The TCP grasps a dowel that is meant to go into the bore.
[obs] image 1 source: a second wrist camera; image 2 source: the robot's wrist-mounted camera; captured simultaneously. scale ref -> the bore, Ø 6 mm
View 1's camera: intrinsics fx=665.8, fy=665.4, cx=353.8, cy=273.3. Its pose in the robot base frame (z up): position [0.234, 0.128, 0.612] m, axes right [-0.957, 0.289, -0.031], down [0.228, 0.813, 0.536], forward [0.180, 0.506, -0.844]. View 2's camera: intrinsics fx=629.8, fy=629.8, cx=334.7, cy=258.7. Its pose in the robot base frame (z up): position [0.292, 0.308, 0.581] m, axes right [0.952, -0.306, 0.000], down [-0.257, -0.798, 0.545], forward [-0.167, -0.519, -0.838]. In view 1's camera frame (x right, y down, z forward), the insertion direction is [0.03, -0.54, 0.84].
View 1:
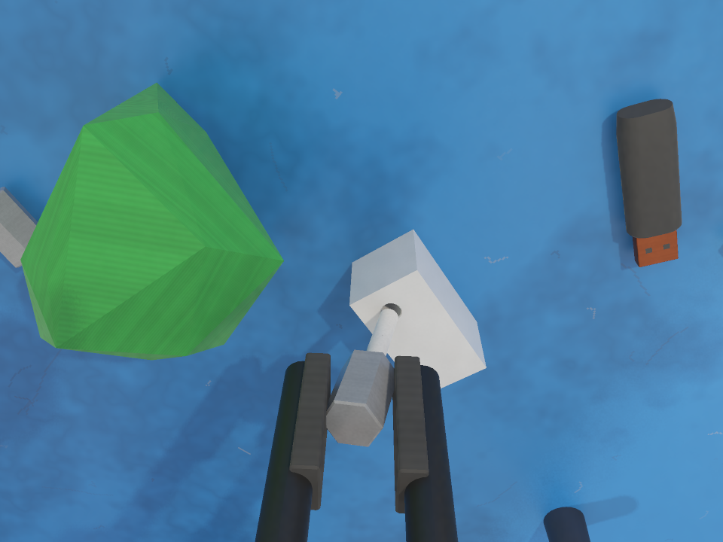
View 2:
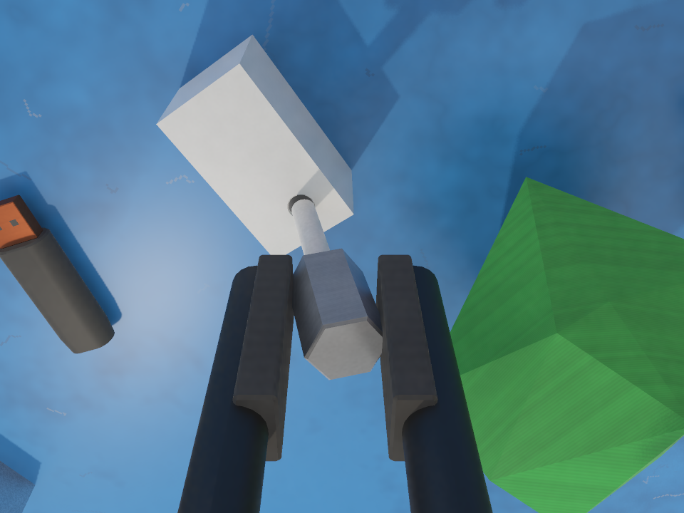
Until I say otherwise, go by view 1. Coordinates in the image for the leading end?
[389, 316]

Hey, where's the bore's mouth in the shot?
[390, 312]

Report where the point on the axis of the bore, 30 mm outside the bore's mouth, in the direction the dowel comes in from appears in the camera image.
[392, 378]

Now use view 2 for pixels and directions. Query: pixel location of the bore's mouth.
[301, 206]

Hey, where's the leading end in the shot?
[303, 209]

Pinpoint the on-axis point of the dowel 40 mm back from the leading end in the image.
[338, 319]

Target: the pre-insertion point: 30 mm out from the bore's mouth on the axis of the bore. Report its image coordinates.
[294, 278]

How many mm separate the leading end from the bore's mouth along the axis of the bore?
1.9 mm

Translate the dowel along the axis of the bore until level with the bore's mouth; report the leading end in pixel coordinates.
[303, 205]

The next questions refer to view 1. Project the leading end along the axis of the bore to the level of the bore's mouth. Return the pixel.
[388, 312]

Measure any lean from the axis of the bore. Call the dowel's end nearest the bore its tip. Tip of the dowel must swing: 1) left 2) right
1

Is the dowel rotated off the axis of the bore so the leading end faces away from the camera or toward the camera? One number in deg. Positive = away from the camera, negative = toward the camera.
3

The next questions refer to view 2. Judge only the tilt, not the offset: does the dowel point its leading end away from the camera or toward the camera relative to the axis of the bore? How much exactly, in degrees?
toward, 1 deg
